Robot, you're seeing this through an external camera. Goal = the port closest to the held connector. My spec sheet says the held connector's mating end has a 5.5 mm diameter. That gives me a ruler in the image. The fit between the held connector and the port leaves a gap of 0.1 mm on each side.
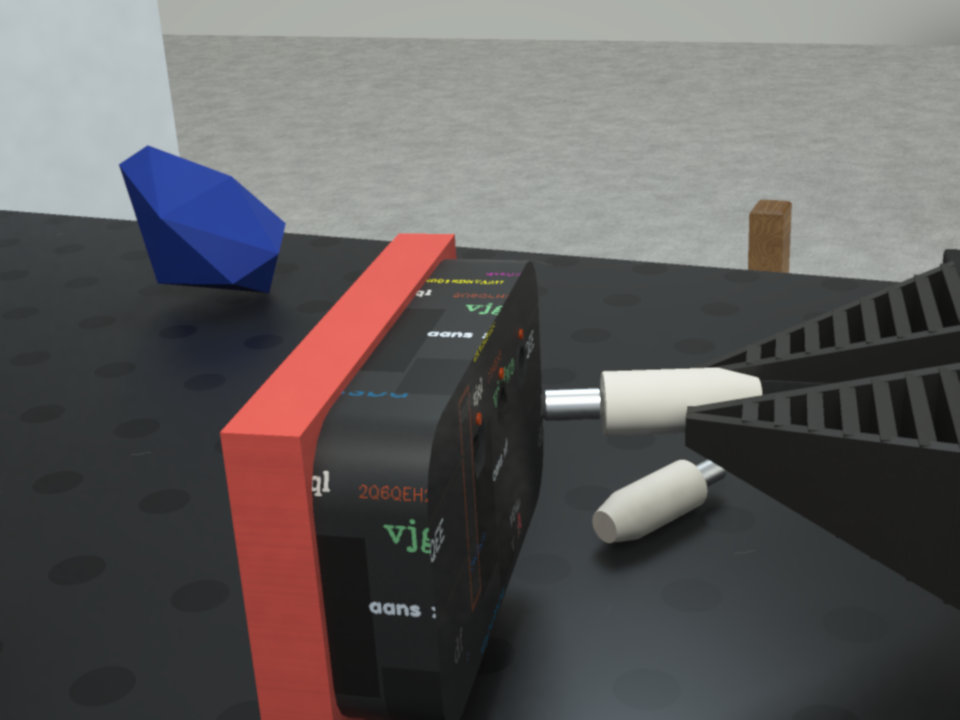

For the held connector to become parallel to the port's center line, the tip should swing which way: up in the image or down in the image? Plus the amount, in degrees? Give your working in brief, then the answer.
Tip at (541, 405)
30 mm back along its center line: (710, 400)
If it were straight, that would be at (713, 413)
The difference has a component of 13.4 px up in the image
At about 5.74 px/mm, that's 13.4 / 5.74 = 2.3 mm
Its tail end leans asin(2.3 / 30) = 4° that way, so its tip points down in the image
So: up, 4 deg

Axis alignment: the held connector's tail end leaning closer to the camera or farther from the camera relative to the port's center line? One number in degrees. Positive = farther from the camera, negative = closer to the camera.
+12

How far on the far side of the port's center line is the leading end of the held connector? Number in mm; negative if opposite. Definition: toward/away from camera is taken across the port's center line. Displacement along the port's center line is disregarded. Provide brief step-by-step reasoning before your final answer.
Tip at (541, 405), port at (502, 402)
Gap along the axis ≈ 7.2 mm
Pushed straight in, it lands at (501, 404)
Its miss has a component of 0.5 px closer to the camera
Scale that way ≈ 1.12 px/mm
Offset = 0.5 / 1.12 = 0.4 mm
So: -0.4

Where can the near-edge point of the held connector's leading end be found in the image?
(541, 405)

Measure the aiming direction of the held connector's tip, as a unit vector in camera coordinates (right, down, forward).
[-1.00, 0.03, 0.00]

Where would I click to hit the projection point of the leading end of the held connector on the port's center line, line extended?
(541, 404)
